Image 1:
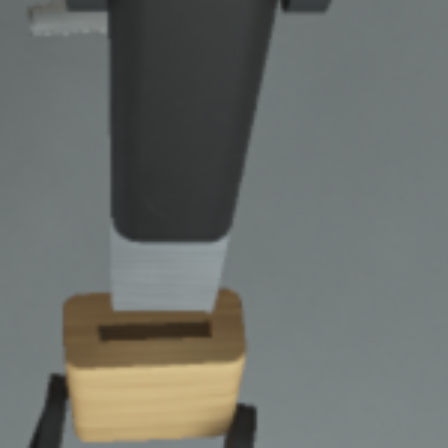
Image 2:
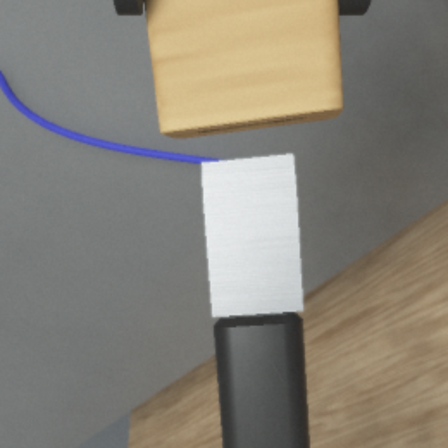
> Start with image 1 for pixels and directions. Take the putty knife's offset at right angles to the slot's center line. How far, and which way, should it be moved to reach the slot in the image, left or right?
1.5 mm left

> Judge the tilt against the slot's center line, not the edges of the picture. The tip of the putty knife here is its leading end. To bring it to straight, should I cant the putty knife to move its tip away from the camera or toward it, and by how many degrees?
Tip toward the camera, 6.5°

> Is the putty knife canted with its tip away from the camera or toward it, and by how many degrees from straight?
Tip away from the camera, 6.5°
